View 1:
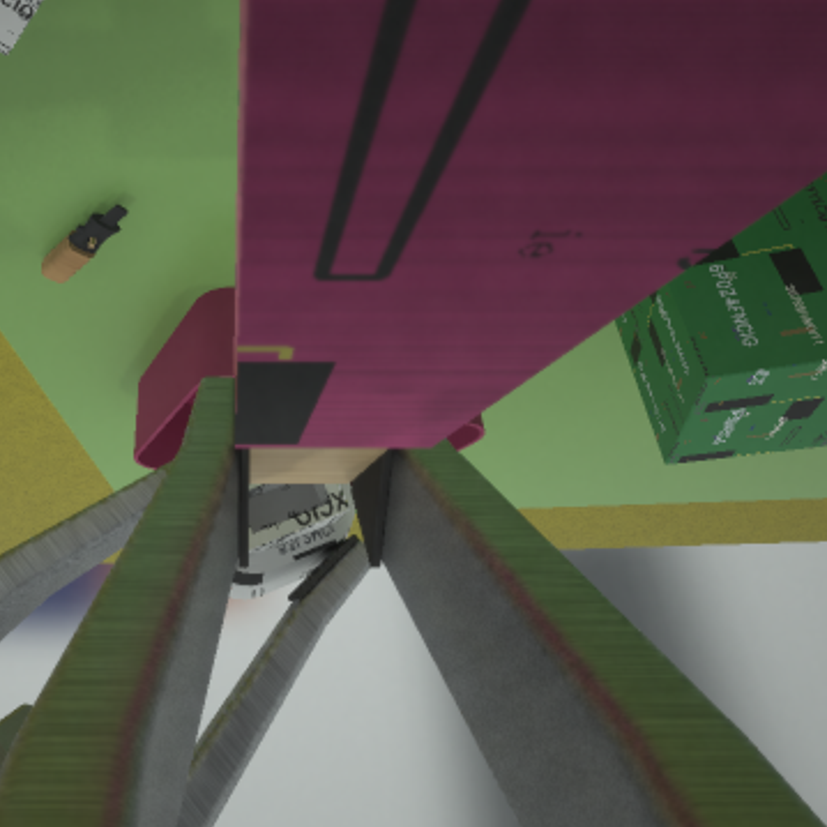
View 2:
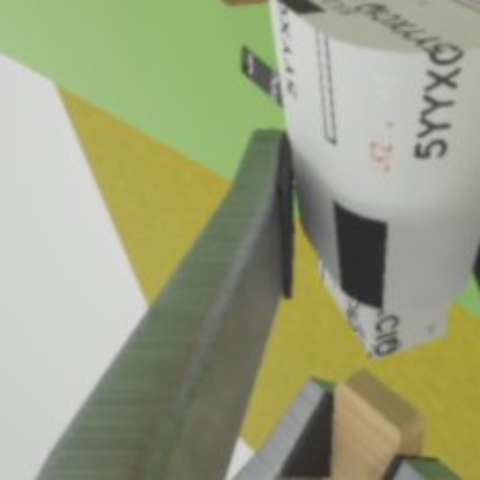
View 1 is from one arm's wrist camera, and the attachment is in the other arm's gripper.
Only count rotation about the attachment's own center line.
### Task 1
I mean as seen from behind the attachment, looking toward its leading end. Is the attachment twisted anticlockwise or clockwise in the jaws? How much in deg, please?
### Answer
anticlockwise, 21.8°

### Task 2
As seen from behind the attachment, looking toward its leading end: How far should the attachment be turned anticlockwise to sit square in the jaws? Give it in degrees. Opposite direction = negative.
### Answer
-21.8

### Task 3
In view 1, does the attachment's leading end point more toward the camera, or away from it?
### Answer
toward

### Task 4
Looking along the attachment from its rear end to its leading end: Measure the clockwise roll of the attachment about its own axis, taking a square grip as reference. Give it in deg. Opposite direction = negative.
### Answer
-21.8

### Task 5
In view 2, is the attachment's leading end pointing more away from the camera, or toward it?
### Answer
away
